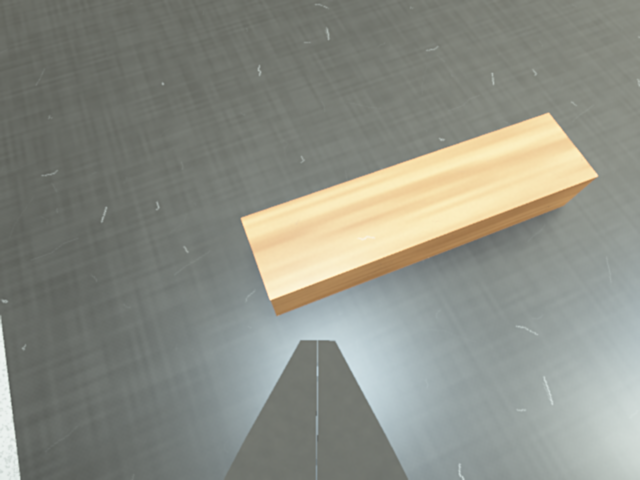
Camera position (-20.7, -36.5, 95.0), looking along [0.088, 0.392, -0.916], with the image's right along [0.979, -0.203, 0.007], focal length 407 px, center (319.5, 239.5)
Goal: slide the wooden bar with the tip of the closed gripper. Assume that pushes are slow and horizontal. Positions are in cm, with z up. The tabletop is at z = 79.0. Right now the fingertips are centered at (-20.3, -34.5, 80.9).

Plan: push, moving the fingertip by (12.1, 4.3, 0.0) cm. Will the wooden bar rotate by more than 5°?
No.
